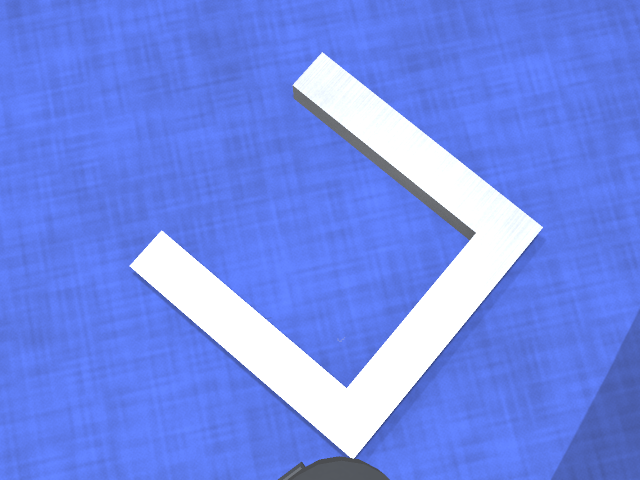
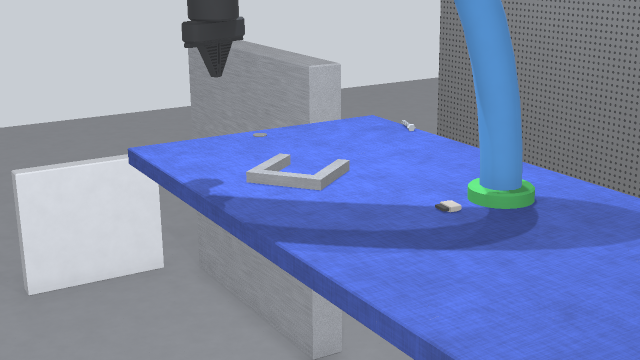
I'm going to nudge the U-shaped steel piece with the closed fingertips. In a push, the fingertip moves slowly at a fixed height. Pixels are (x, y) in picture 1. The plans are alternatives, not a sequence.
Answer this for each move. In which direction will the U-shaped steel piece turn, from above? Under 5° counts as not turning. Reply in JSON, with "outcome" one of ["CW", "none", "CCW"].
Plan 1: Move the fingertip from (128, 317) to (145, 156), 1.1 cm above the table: {"outcome": "CW"}
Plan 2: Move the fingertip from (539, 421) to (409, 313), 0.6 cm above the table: {"outcome": "none"}
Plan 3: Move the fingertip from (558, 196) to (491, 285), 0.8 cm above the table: {"outcome": "CW"}
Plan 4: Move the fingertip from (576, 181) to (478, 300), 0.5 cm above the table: {"outcome": "CW"}
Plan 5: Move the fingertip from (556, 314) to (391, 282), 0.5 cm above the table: {"outcome": "none"}
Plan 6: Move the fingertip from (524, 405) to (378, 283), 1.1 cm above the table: {"outcome": "none"}
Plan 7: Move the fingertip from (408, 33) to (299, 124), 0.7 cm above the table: {"outcome": "CCW"}
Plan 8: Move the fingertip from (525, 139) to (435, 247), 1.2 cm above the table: {"outcome": "CW"}
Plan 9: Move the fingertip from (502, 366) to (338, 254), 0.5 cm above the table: {"outcome": "none"}
